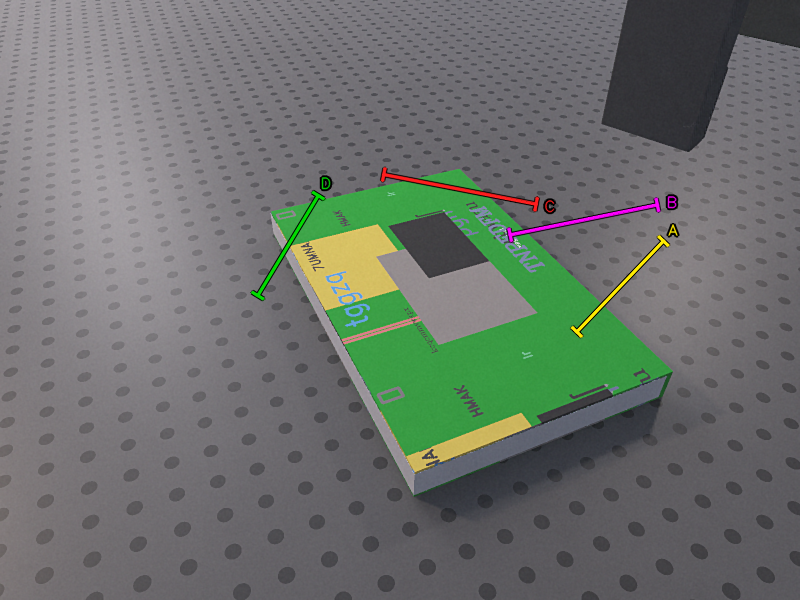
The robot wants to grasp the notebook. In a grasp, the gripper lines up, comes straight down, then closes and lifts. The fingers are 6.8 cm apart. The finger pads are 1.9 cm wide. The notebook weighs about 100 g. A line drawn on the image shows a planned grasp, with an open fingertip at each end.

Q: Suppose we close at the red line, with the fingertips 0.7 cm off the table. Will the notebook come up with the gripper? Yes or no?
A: No
